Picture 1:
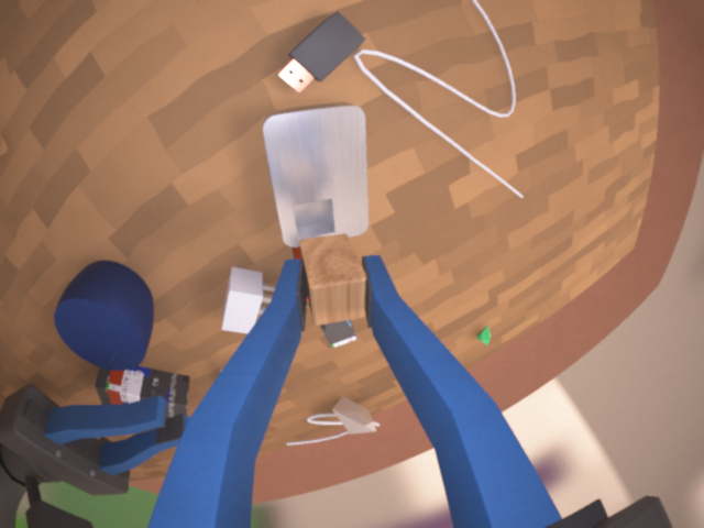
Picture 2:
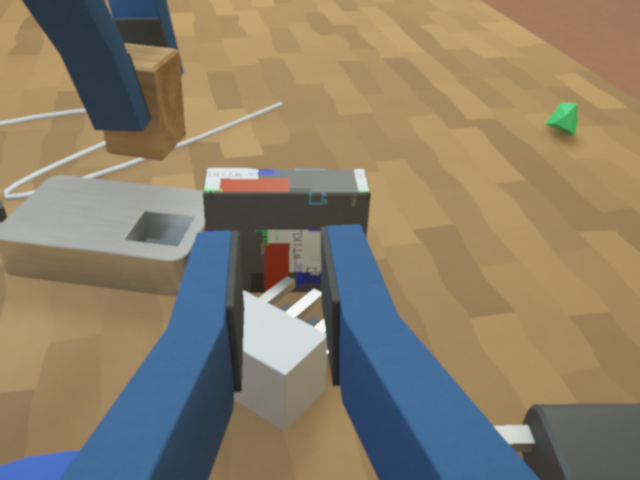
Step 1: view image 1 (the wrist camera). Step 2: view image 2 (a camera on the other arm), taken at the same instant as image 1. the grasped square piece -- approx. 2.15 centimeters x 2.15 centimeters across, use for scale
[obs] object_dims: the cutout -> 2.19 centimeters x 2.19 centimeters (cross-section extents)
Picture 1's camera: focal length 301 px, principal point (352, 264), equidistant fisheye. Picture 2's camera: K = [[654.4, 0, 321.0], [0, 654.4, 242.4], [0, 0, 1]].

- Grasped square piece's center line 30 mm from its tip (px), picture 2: (138, 66)
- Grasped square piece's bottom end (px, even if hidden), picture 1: (323, 254)
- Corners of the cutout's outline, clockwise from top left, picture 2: (143, 210), (194, 216), (177, 246), (123, 239)
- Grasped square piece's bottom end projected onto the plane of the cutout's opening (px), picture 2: (157, 229)
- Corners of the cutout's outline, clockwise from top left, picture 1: (293, 206), (331, 199), (334, 232), (298, 239)
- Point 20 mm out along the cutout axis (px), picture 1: (320, 237)
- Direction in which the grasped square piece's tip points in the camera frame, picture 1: [-0.25, -0.58, 0.77]
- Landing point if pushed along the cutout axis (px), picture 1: (312, 218)
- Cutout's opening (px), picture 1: (314, 219)
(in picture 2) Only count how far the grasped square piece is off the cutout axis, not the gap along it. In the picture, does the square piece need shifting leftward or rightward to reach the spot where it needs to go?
It needs shifting rightward.
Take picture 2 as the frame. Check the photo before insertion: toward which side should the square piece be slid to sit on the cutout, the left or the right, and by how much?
The right, 1.0 mm
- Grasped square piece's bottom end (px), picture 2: (147, 145)
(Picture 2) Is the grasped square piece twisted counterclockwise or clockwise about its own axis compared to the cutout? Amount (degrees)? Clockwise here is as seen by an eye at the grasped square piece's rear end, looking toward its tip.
Clockwise, 4°
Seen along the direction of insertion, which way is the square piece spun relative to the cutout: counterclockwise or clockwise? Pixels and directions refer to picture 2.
It's spun clockwise.
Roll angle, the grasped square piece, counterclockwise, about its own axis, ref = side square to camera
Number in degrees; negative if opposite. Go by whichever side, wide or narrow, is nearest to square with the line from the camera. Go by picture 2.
-27
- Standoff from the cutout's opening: 36.8 mm
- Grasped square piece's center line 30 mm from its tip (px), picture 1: (337, 297)
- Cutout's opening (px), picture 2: (160, 227)
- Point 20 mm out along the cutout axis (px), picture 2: (155, 184)
